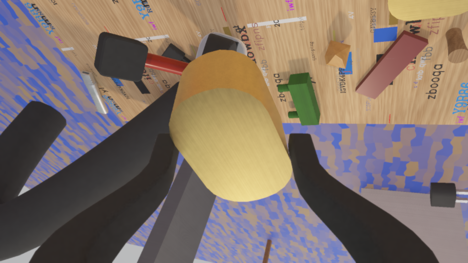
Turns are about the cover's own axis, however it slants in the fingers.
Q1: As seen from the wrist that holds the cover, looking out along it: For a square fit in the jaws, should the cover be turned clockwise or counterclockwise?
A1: clockwise
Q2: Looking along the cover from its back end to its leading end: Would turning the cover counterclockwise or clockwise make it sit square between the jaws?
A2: clockwise
